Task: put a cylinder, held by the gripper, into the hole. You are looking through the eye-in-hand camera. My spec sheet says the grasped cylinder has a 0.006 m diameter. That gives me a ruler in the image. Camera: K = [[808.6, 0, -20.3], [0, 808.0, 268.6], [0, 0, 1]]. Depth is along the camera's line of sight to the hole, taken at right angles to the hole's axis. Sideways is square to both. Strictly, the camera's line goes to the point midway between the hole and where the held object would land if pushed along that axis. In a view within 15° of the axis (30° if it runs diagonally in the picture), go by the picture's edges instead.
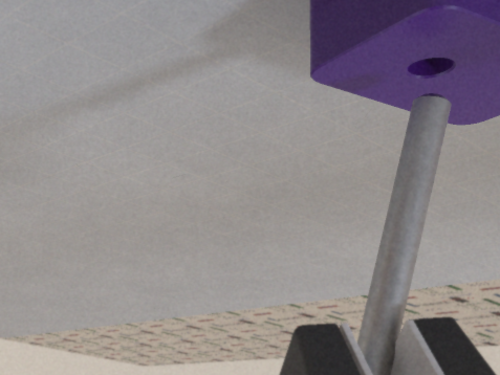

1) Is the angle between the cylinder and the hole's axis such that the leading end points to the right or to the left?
right
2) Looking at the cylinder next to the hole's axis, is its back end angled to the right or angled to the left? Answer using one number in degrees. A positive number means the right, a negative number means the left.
-13
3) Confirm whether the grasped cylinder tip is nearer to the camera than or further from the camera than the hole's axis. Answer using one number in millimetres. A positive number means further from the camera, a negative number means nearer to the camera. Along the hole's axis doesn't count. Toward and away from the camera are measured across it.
-3.0
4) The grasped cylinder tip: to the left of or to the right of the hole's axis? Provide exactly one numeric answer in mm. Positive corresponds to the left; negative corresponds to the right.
-0.2
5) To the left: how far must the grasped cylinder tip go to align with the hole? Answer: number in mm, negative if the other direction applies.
0.2
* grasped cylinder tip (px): (432, 98)
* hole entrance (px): (430, 68)
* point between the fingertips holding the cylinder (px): (360, 357)
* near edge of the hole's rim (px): (429, 59)
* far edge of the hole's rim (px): (430, 77)
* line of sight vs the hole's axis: 64°
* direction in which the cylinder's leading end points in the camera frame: [0.28, -0.95, 0.13]
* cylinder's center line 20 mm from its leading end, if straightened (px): (437, 205)
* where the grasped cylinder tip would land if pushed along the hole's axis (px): (431, 60)
